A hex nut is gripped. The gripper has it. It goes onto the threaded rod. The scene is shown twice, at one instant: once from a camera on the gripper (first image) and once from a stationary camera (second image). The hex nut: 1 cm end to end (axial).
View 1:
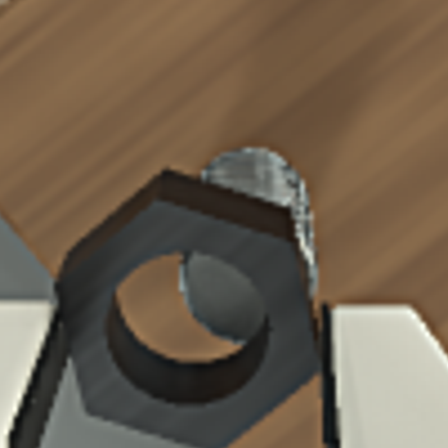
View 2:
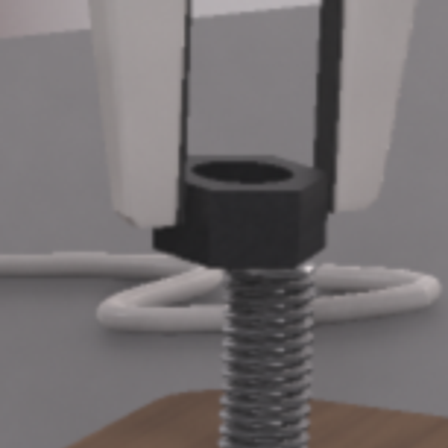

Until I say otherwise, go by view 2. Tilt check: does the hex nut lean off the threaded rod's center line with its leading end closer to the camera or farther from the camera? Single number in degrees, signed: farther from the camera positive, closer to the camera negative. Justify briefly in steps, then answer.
Leading end at [239, 250]
10 mm back along its center line: [242, 173]
If it were straight, that would be at [242, 172]
The difference has a component of 0.7 px closer to the camera
At about 1.43 px/mm, that's 0.7 / 1.43 = 0.5 mm
Its back end leans asin(0.5 / 10) = 3° that way, so its leading end points farther from the camera
=> 3

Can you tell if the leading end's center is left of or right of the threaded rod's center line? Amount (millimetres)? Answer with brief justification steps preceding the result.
Leading end at [239, 250], threaded rod at [270, 261]
Gap along the axis ≈ 1.8 mm
Pushed straight on, it lands at [239, 264]
Its miss has a component of 31.0 px left
Scale that way ≈ 7.92 px/mm
Offset = 31.0 / 7.92 = 3.9 mm
=> left, 3.9 mm

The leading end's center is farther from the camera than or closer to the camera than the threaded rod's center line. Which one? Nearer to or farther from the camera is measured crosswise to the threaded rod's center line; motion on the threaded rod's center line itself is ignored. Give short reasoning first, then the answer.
View 2: leading end at [239, 250], threaded rod at [270, 261]
View 1: leading end at [193, 290], threaded rod at [248, 282]
Let g be the gap along the axis, d the offset away from view 2's camera, and s the offset to the right in view 2
s ≈ -3.9 mm
In view 2 it looks 1.3 mm out along the axis: 0.98 g + 0.21 d = 1.3
In view 1 it looks 0.8 mm out along the axis: 0.27 g - 0.85 d + 0.45 s = 0.8
Solving: g = 1.8 mm, d = -2.4 mm
=> closer

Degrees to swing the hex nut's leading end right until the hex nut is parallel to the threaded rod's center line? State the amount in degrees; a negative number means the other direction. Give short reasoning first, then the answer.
Leading end at [239, 250]
10 mm back along its center line: [242, 173]
If it were straight, that would be at [242, 172]
The difference has a component of 0.4 px right
At about 8.02 px/mm, that's 0.4 / 8.02 = 0.0 mm
Its back end leans asin(0.0 / 10) = 0° that way
=> 0
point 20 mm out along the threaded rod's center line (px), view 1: [248, 352]
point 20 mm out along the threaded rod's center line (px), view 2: [275, 107]
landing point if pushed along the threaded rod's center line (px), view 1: [194, 284]
